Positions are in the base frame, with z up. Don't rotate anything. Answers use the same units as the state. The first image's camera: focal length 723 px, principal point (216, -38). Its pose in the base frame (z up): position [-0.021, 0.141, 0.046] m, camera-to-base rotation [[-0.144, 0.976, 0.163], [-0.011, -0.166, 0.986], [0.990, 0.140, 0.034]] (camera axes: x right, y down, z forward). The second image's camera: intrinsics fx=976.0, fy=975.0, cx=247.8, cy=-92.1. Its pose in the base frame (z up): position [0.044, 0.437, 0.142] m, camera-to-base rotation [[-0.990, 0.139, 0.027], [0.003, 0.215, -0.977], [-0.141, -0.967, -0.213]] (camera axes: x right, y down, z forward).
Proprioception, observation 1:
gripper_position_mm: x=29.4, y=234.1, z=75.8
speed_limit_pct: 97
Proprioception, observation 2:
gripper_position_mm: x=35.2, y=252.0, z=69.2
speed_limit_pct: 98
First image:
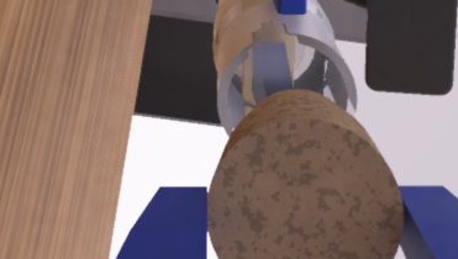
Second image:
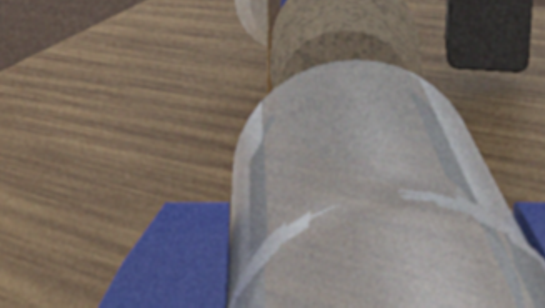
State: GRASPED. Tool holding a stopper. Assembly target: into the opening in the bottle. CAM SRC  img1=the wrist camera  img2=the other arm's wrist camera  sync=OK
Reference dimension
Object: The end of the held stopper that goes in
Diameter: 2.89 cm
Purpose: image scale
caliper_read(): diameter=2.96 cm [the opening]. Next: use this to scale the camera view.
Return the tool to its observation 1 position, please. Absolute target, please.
x=29.4, y=234.1, z=75.8

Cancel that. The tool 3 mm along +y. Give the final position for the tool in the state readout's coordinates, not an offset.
x=35.2, y=255.0, z=69.2

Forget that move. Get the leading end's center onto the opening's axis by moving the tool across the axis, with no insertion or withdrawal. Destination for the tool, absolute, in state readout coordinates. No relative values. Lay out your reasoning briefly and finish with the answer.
Now at x=35.2, y=252.0, z=69.2
Move by x=1.7, y=0.0, z=0.9
x: 35.2 + 1.7 = 36.9
y: 252.0 + 0.0 = 252.0
z: 69.2 + 0.9 = 70.1
So: x=36.9, y=252.0, z=70.1
